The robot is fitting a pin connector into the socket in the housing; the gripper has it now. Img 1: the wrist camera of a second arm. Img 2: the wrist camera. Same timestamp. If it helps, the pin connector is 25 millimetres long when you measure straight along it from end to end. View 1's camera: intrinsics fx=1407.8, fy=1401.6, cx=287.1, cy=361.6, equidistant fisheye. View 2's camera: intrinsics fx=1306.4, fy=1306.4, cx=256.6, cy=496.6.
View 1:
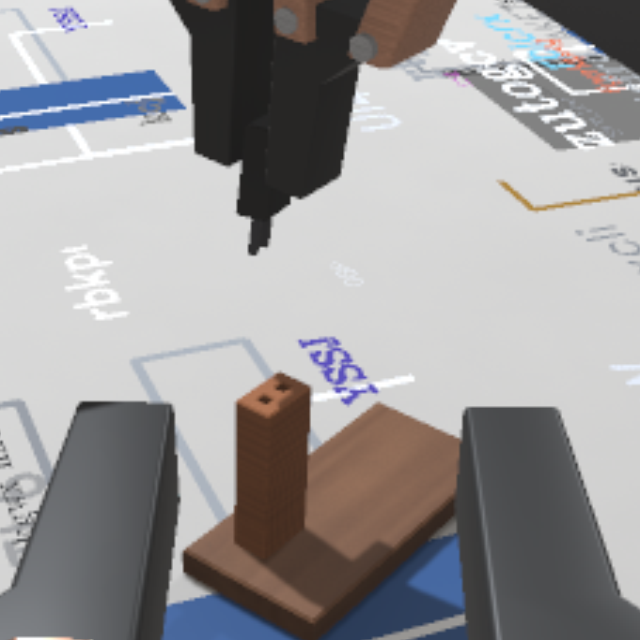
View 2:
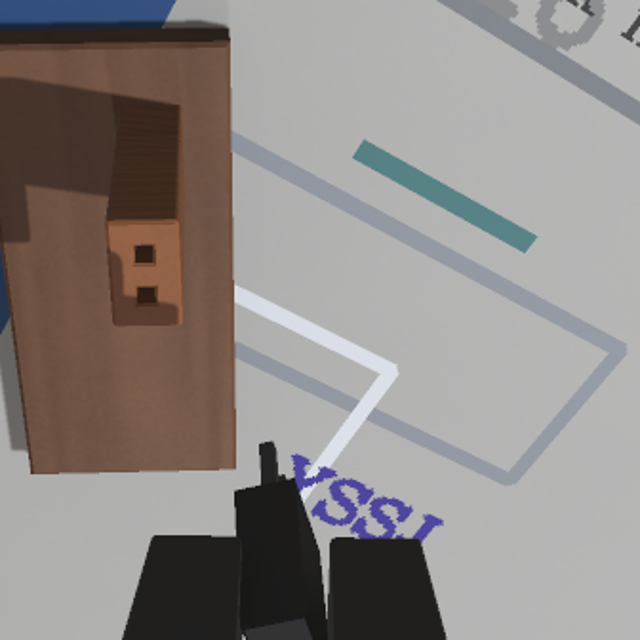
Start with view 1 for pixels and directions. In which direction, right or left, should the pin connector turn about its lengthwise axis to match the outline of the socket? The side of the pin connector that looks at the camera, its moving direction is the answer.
Left

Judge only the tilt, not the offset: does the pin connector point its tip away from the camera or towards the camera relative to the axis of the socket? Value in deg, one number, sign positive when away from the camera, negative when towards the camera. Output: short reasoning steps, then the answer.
Tip at (258, 249)
10 mm back along its center line: (264, 199)
If it were straight, that would be at (259, 202)
The difference has a component of 3.0 px away from the camera
At about 2.46 px/mm, that's 3.0 / 2.46 = 1.2 mm
Its back end leans asin(1.2 / 10) = 7° that way, so its tip points towards the camera
So: -7

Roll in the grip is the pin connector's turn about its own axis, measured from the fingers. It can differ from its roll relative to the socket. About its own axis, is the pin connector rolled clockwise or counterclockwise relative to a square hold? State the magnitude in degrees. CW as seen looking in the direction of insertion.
Counterclockwise, 14°

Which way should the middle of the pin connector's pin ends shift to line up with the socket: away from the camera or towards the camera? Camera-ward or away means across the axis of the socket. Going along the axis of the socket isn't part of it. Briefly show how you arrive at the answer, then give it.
View 1: tip at (258, 249), socket at (274, 392)
View 2: tip at (273, 464), socket at (144, 275)
Let g be the gap along the axis, d the offset away from view 1's camera, and s the offset to the right in view 1
s ≈ -3.6 mm
In view 1 it looks 26.6 mm out along the axis: 0.82 g + 0.57 d = 26.6
In view 2 it looks 14.7 mm across the axis (right is positive): 0.7 d - 0.72 s = 14.7
Solving: g = 20.4 mm, d = 17.3 mm
So: Towards
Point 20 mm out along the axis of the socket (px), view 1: (277, 299)
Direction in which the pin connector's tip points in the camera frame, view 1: [-0.12, 0.89, 0.44]
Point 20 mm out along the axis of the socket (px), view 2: (138, 371)
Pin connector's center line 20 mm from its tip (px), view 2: (284, 613)
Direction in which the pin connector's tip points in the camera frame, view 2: [-0.04, -0.72, 0.70]
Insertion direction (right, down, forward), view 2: [-0.04, -0.61, 0.79]
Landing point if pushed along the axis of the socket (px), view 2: (265, 361)
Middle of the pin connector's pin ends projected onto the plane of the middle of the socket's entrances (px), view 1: (256, 341)

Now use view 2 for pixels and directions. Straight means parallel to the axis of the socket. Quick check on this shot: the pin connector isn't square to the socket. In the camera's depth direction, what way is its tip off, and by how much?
Toward the camera, 9°

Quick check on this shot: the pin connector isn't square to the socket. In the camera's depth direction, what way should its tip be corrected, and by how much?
Away from the camera, 9°

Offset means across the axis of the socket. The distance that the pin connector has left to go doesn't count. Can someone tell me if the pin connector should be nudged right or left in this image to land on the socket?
It should be nudged left.

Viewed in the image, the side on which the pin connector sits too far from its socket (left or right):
Right
